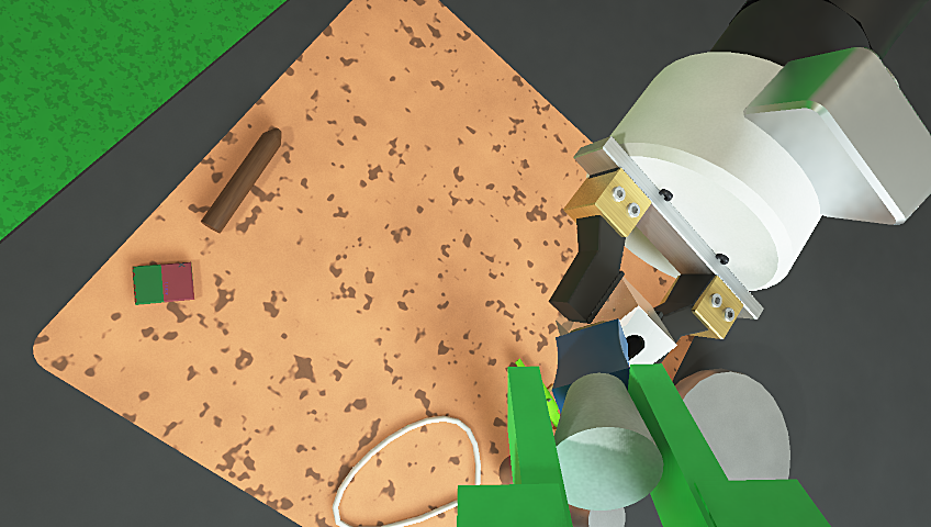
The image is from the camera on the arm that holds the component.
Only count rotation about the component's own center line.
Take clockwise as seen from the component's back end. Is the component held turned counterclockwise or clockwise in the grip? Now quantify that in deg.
20° counterclockwise
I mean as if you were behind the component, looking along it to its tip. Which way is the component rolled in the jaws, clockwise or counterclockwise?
Counterclockwise
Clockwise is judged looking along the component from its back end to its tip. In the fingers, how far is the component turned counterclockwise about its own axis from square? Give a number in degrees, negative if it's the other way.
20
